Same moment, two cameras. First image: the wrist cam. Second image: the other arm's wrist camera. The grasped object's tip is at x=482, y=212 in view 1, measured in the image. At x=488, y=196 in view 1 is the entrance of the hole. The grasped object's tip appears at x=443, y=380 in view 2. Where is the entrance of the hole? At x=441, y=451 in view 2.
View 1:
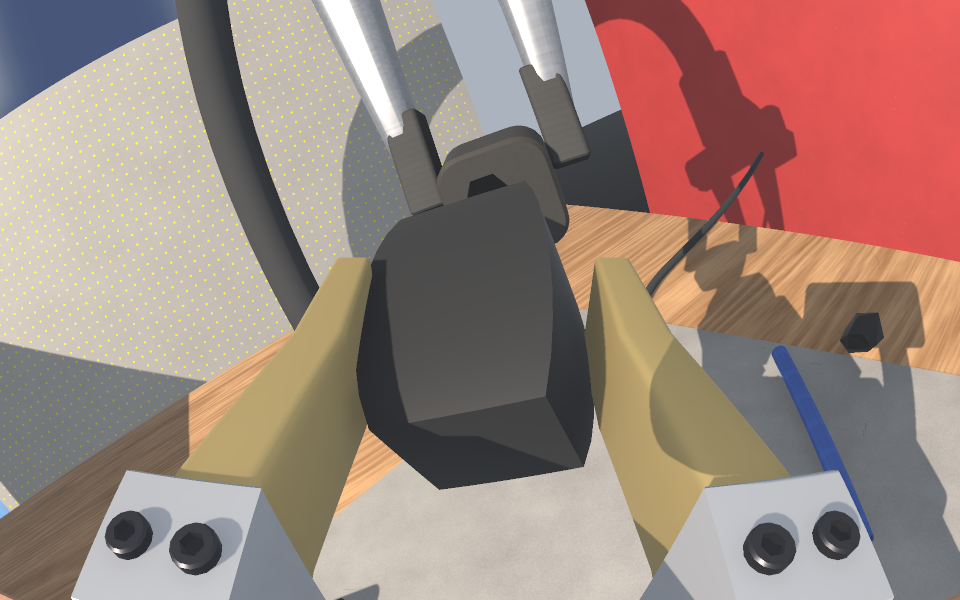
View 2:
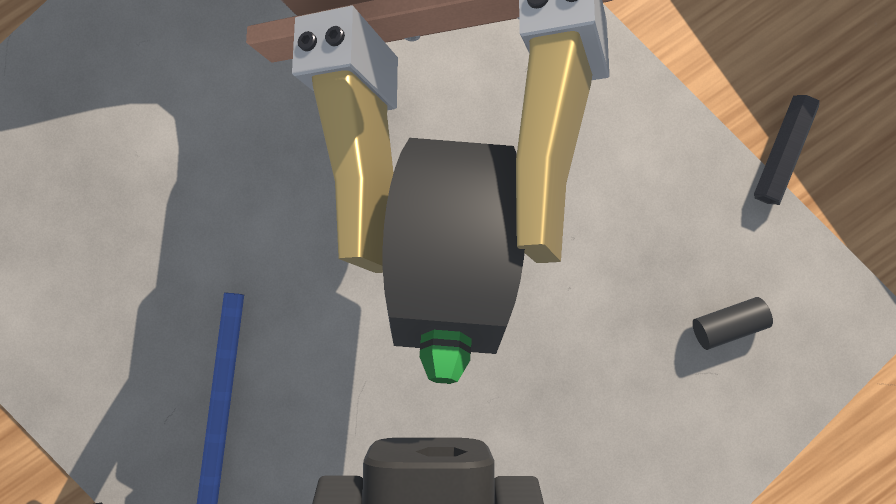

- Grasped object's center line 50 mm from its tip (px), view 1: x=483, y=413
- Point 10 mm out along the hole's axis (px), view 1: x=487, y=210
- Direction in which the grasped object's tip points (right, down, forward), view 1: [0.00, -0.75, 0.67]
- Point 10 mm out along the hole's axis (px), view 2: x=441, y=407
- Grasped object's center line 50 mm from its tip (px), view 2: x=457, y=188
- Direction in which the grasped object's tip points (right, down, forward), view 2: [-0.07, 0.92, -0.39]
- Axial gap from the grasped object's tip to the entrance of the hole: 16.3 mm
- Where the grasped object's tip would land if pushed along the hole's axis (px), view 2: x=442, y=453
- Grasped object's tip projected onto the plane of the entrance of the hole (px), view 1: x=485, y=190

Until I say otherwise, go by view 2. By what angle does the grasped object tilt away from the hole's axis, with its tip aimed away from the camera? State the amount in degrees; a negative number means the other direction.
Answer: -18

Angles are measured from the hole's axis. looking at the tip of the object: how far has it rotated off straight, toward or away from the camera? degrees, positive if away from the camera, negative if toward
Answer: -18°

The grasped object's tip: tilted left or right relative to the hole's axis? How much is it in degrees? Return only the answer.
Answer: Left, 4°

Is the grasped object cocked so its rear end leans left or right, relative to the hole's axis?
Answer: Right

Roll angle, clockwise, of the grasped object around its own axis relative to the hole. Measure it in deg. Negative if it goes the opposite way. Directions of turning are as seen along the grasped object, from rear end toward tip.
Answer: 0

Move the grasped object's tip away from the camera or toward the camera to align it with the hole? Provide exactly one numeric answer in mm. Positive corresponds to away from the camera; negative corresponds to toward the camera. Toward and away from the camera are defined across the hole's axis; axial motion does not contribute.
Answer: 1.8

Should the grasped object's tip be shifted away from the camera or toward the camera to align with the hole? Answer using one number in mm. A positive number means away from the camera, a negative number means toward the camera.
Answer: 1.8
